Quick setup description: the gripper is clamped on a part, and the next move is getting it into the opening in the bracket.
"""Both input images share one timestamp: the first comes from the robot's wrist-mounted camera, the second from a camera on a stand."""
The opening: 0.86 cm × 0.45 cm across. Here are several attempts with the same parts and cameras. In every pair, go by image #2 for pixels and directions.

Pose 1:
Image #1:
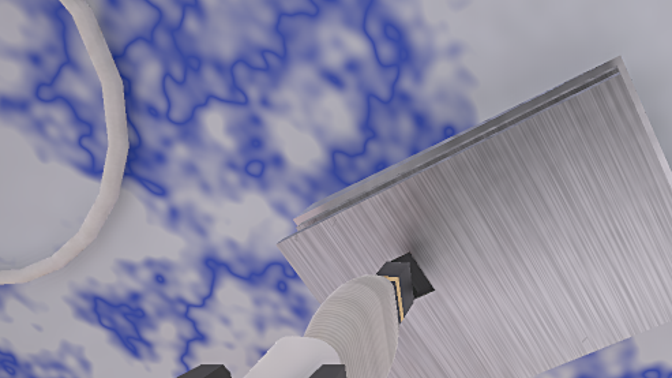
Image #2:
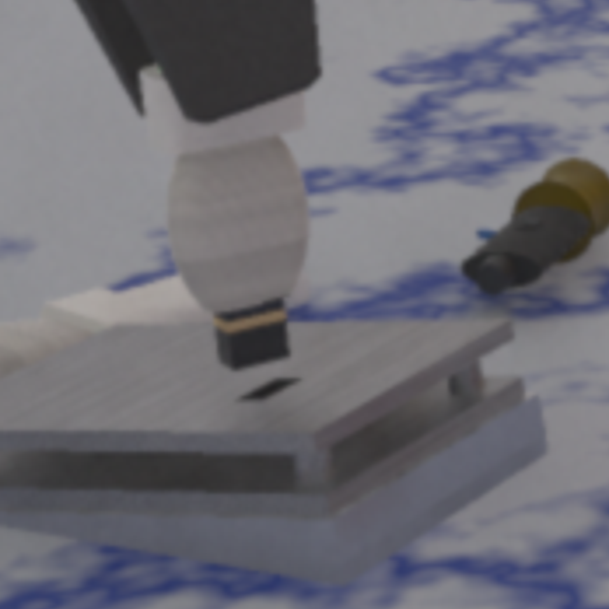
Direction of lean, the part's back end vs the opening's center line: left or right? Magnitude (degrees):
right, 5°

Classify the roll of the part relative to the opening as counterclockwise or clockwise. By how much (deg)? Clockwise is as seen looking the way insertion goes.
clockwise, 28°

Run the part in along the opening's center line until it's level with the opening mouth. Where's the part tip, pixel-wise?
(261, 393)

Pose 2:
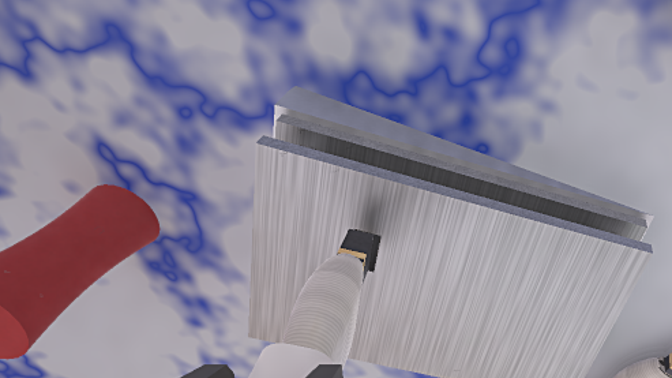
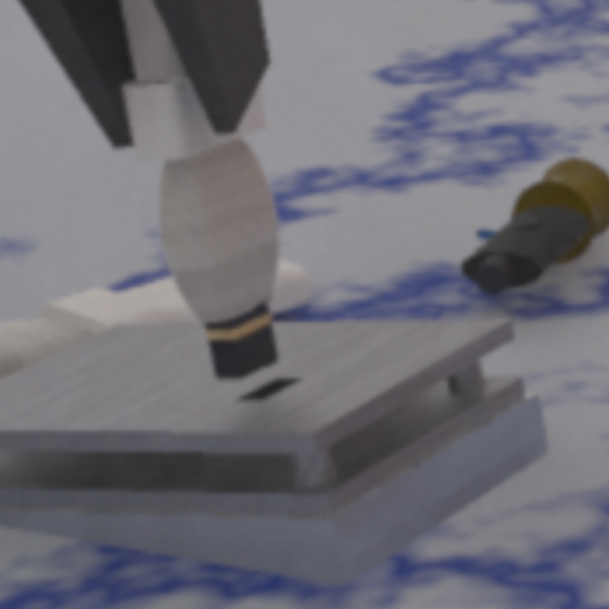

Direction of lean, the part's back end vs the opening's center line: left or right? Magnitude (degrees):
right, 1°

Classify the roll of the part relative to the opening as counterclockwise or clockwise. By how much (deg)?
counterclockwise, 1°

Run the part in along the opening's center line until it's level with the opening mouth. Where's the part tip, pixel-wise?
(253, 398)

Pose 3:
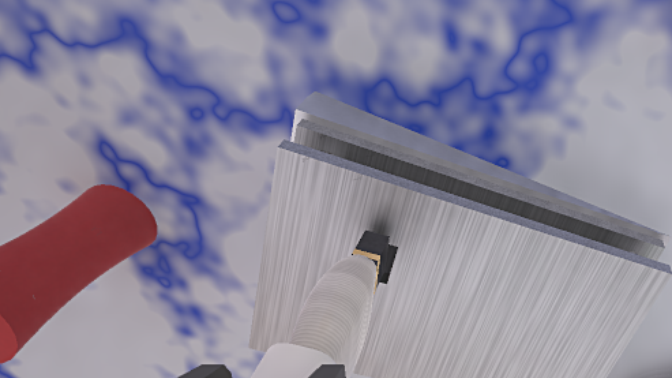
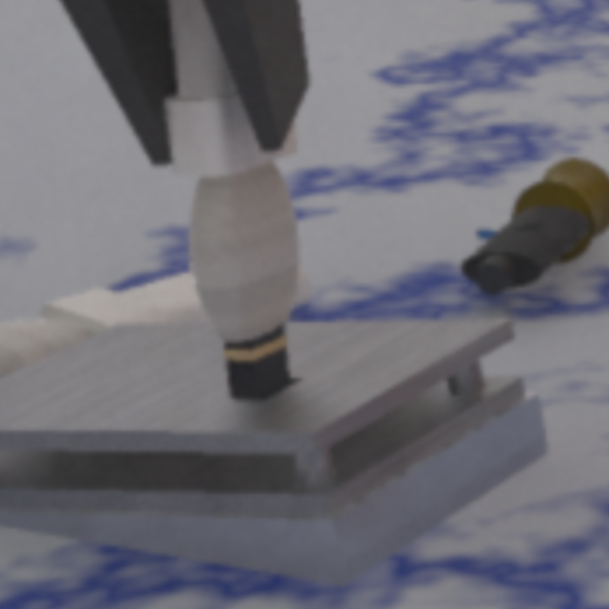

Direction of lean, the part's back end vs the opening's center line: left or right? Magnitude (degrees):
right, 6°

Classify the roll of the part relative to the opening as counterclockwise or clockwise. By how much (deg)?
counterclockwise, 5°

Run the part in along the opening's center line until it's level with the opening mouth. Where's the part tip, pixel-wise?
(261, 396)

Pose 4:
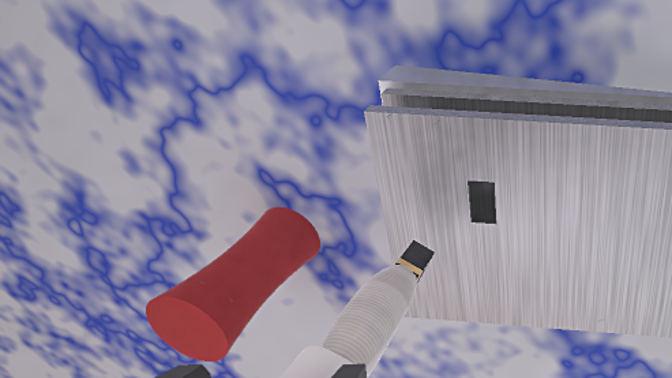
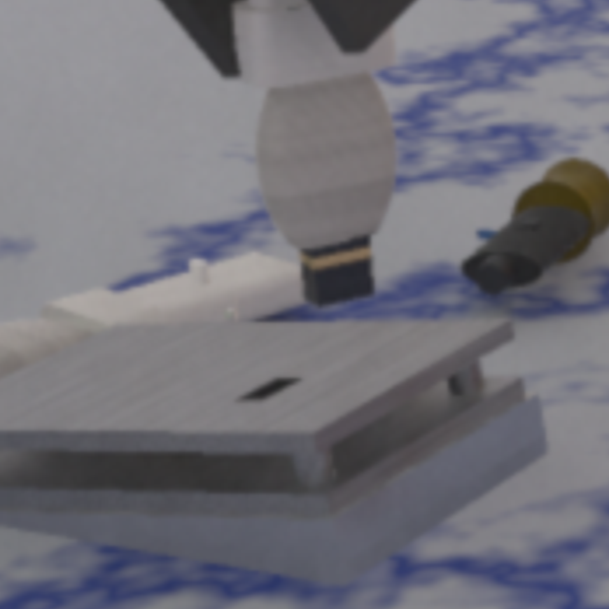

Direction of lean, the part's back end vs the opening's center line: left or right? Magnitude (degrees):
right, 6°

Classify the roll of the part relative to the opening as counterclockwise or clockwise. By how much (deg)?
clockwise, 29°

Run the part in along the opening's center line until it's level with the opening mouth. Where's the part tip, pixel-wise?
(355, 374)

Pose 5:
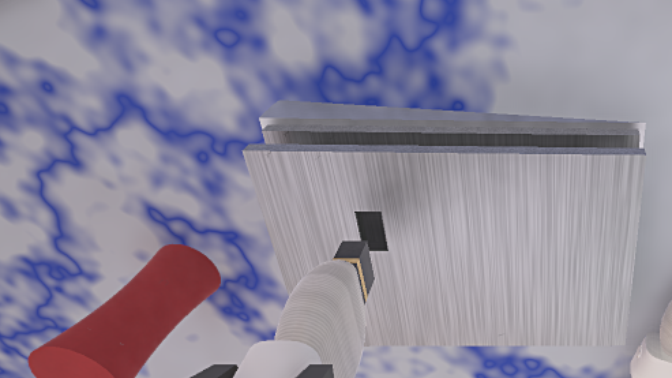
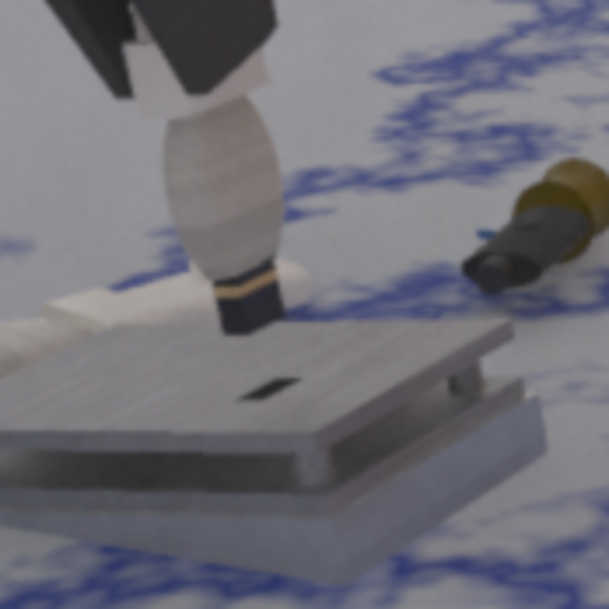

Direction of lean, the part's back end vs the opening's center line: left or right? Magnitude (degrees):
0°

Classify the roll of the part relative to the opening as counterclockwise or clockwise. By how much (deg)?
0°

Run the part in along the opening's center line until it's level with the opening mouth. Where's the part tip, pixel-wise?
(268, 389)
